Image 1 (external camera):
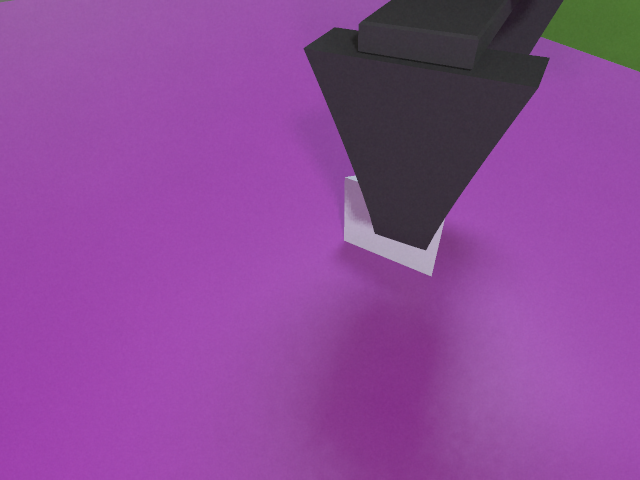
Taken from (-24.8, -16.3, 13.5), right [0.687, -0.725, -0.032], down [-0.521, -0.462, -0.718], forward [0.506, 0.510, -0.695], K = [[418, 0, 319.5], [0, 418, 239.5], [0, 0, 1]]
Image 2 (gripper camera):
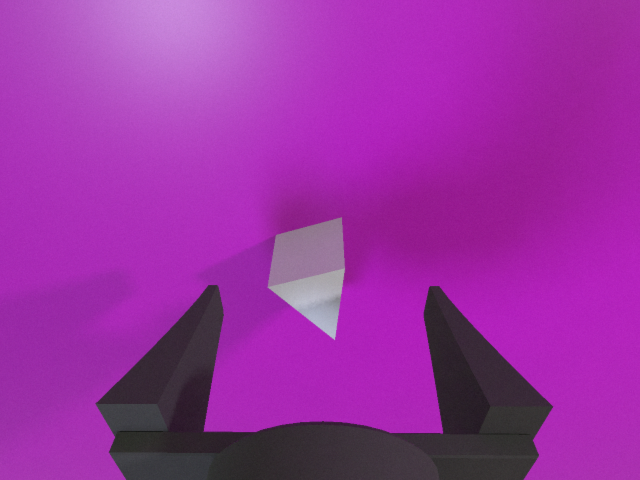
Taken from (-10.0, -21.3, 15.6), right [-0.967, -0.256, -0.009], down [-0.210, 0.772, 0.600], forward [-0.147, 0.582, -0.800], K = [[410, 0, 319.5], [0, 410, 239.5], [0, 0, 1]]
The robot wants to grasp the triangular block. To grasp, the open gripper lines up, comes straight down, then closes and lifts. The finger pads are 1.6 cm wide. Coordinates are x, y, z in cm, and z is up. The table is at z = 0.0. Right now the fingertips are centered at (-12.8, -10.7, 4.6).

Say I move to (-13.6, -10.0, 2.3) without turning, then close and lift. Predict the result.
It's held firmly, and lifts cleanly.

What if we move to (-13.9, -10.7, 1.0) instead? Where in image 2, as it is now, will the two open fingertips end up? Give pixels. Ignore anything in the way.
(260, 245) and (431, 246)

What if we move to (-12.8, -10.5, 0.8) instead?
(237, 242) and (407, 242)
